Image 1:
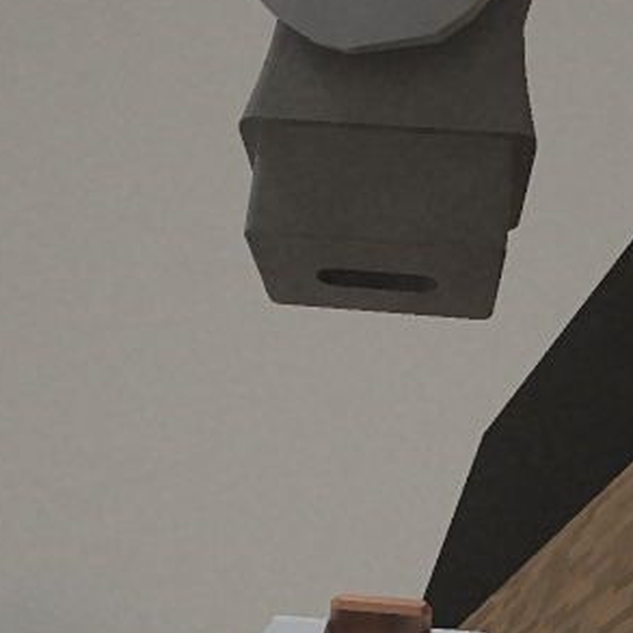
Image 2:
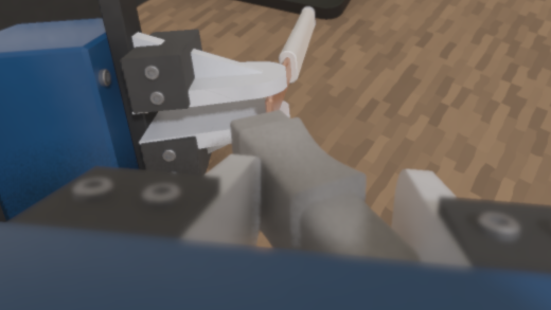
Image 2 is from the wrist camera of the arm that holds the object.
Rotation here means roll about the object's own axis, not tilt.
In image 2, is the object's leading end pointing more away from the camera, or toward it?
Away

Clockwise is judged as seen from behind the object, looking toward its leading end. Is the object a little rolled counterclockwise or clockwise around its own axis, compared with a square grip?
Counterclockwise

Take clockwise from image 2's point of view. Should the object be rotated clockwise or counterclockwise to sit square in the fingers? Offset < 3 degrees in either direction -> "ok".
Clockwise
